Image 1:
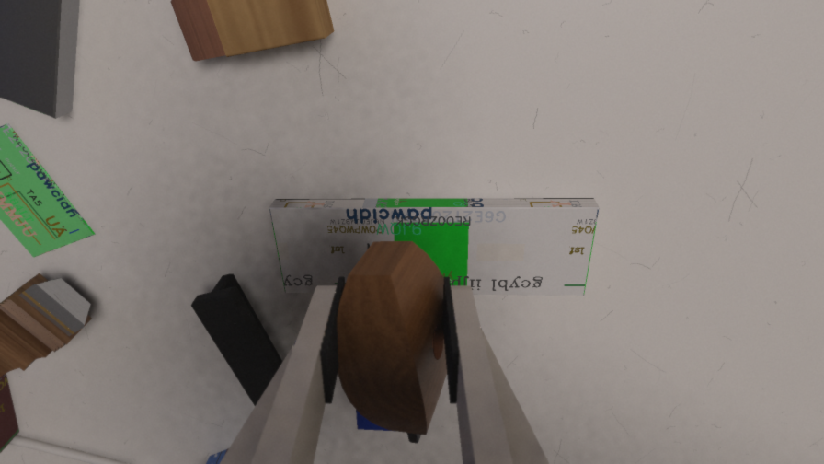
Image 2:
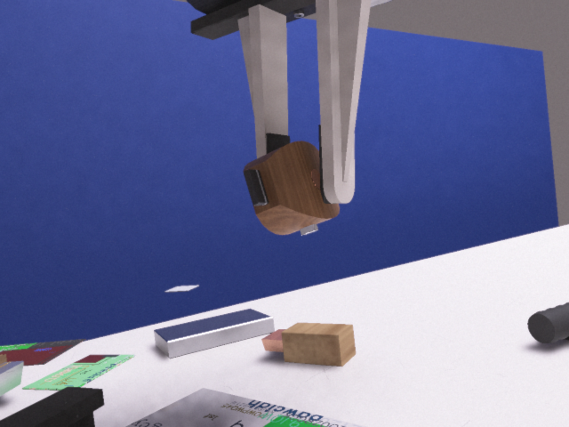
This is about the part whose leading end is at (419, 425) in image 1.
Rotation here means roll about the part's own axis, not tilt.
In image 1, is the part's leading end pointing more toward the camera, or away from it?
away
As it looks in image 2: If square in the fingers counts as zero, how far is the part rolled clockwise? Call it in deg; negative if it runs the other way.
-18
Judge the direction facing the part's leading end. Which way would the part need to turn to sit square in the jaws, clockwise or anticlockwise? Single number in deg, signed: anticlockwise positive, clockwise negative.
-18
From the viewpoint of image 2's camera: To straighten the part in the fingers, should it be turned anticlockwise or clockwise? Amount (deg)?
clockwise, 18°
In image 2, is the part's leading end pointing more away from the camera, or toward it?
toward
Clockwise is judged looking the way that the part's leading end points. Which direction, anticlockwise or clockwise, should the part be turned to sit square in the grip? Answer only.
anticlockwise
